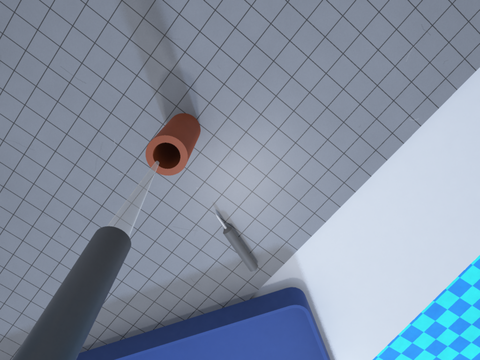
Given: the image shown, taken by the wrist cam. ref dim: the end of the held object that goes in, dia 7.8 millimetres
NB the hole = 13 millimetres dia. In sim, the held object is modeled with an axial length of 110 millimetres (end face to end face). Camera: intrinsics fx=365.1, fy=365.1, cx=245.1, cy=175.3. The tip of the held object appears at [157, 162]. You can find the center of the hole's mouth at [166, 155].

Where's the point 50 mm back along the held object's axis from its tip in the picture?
[114, 237]

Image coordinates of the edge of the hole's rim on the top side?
[165, 142]

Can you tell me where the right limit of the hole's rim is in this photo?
[180, 155]

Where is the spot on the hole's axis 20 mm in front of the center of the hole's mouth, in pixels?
[157, 170]

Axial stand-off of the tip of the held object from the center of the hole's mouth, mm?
19 mm

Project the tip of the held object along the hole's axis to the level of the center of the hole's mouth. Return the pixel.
[166, 149]

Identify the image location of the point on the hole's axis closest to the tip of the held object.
[157, 169]

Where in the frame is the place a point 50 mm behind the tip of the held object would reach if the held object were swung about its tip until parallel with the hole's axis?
[119, 216]

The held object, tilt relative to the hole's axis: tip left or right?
Right

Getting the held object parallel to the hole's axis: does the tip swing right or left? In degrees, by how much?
Left, 3°

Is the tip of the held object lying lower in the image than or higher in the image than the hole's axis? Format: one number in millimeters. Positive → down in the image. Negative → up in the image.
-3

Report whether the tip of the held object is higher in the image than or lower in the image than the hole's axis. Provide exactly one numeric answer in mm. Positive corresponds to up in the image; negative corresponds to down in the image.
3

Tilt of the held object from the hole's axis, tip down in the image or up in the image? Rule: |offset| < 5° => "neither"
Up

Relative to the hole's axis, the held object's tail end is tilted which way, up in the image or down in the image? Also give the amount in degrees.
Down, 8°
